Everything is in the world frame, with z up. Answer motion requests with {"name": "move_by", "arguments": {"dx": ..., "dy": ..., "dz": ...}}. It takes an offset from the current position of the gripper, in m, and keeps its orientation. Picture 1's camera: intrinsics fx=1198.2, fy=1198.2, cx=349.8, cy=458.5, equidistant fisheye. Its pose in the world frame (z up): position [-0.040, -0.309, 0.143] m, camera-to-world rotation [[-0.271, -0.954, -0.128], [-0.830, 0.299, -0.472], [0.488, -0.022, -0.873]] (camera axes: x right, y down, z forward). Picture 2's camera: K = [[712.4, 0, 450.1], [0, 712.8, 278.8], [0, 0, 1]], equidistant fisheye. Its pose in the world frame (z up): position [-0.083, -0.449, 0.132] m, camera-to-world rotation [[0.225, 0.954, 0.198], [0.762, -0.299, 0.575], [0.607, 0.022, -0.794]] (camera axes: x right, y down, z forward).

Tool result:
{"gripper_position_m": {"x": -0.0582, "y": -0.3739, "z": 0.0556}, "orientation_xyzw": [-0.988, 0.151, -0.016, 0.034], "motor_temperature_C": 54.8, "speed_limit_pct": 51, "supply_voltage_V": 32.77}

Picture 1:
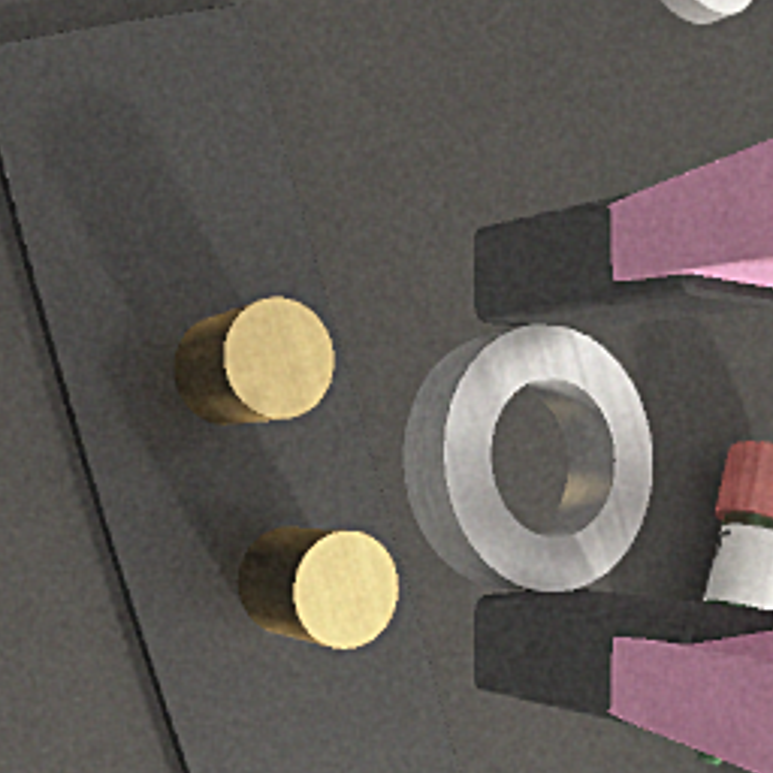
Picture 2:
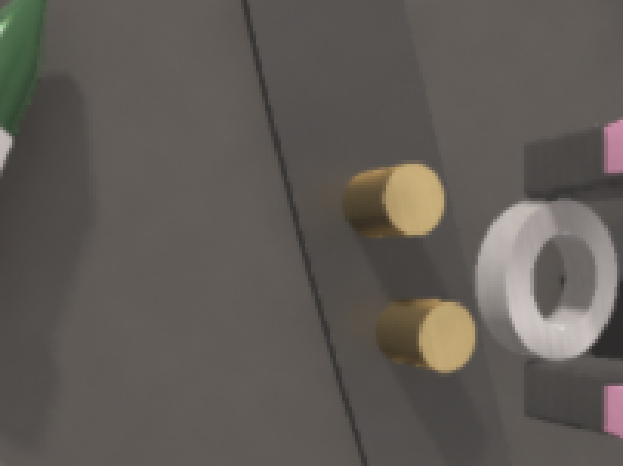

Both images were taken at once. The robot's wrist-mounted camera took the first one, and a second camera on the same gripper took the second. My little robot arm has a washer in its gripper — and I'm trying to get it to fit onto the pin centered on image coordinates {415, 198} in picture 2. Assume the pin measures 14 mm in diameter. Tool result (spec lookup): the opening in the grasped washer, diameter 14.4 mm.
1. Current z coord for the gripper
0.0556 m
